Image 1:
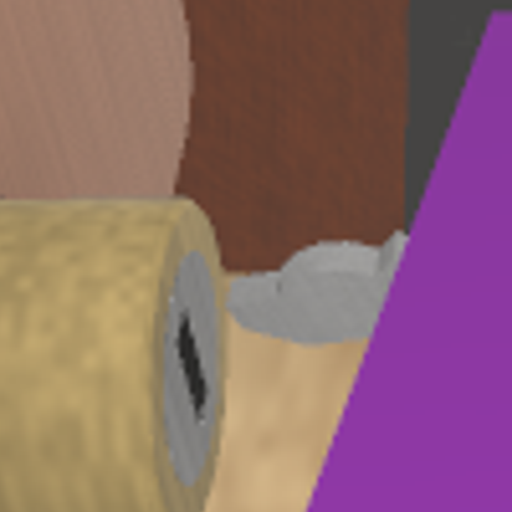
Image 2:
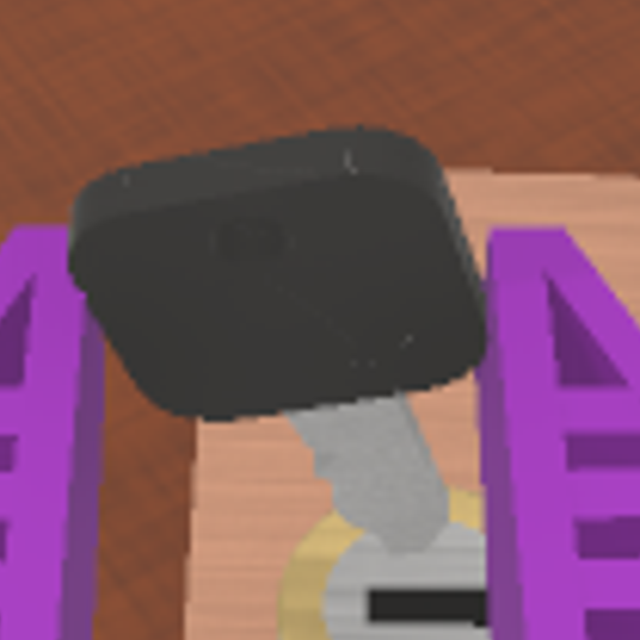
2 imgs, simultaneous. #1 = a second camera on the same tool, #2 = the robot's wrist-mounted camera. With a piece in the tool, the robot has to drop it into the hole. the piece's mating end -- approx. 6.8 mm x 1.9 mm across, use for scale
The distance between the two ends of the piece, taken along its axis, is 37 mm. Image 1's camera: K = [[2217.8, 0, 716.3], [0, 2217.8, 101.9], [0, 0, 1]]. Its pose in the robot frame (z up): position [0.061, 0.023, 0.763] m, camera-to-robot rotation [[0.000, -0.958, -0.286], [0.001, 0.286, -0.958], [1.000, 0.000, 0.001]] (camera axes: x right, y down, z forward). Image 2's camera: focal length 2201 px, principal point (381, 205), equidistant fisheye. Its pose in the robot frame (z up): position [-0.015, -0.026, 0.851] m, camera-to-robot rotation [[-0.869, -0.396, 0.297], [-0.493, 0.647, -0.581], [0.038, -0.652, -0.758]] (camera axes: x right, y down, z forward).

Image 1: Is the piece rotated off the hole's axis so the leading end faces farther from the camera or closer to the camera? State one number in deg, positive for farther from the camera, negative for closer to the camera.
15

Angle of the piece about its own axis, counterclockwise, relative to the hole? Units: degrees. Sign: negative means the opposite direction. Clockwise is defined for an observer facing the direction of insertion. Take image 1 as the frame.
2

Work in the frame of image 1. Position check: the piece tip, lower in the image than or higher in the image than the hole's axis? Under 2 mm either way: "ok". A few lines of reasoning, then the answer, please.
Leading end at (236, 303), hole at (191, 367)
Gap along the axis ≈ 2.2 mm
Pushed straight in, it lands at (197, 303)
Its miss has a component of 63.9 px up in the image
Scale that way ≈ 18.23 px/mm
Offset = 63.9 / 18.23 = 3.5 mm
Answer: Higher

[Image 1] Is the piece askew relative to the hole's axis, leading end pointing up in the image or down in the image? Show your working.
Leading end at (236, 303)
10 mm back along its center line: (404, 279)
If it were straight, that would be at (417, 303)
The difference has a component of 22.6 px up in the image
At about 18.27 px/mm, that's 22.6 / 18.27 = 1.2 mm
Its tail end leans asin(1.2 / 10) = 7° that way, so its leading end points down in the image
Answer: Down

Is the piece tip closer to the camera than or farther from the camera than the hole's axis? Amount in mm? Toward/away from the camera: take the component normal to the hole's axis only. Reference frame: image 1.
Farther, 1.0 mm

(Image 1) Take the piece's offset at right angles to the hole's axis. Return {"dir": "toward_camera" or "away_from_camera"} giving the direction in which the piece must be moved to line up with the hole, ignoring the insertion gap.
{"dir": "toward_camera"}
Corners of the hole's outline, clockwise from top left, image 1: (183, 304), (207, 389), (199, 428), (175, 344)
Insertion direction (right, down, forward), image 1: [-1.00, 0.00, 0.00]
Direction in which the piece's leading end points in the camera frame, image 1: [-0.96, 0.15, 0.23]
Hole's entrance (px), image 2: (427, 606)
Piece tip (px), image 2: (406, 540)
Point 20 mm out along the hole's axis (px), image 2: (447, 418)
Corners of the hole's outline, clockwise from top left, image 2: (365, 585), (488, 588), (489, 626), (365, 624)
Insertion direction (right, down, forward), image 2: [-0.04, 0.65, 0.76]
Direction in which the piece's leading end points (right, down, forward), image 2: [0.24, 0.59, 0.77]
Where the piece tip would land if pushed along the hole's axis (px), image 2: (404, 559)

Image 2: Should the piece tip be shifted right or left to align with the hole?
Right

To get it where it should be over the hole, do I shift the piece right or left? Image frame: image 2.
right
